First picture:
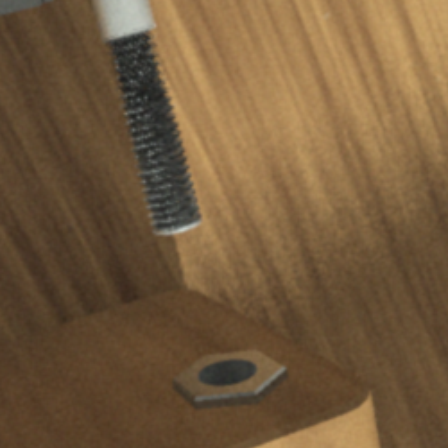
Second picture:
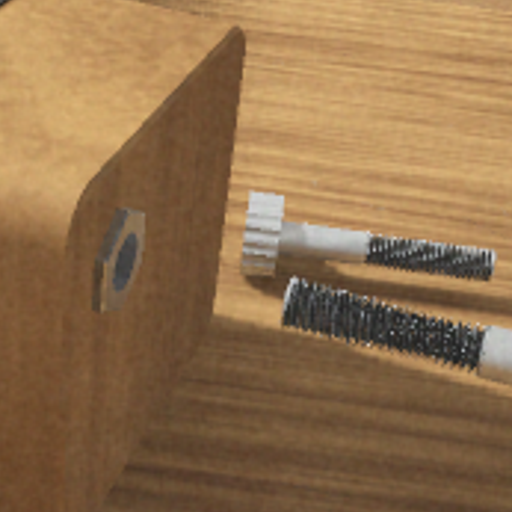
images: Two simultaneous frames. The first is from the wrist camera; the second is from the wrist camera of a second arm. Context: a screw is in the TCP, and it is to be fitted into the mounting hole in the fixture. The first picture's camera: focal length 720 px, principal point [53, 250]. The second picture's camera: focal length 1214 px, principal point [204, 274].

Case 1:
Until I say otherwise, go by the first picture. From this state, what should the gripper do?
Shift the screw 2.7 mm to the right. Then slide it straight in.
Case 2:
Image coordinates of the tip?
[177, 226]
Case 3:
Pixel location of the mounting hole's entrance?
[227, 372]
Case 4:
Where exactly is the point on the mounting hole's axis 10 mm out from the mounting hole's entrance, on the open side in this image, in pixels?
[214, 313]
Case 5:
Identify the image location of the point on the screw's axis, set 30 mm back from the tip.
[126, 27]
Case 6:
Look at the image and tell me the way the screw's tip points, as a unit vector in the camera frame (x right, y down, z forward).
[0.28, 0.93, 0.23]
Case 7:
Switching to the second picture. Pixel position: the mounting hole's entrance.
[125, 262]
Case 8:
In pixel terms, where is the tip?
[287, 301]
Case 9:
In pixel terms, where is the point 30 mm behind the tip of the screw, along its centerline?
[489, 352]
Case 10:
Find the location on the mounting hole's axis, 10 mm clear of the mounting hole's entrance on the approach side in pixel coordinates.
[187, 279]
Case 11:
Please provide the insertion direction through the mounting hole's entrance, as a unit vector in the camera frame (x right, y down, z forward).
[-0.94, -0.26, 0.23]
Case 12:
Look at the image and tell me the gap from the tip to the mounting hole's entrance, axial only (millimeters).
24.8 mm
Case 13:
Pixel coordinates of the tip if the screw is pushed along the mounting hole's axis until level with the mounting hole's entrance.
[131, 258]
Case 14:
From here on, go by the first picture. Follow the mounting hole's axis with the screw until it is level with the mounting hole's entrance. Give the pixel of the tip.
[210, 375]
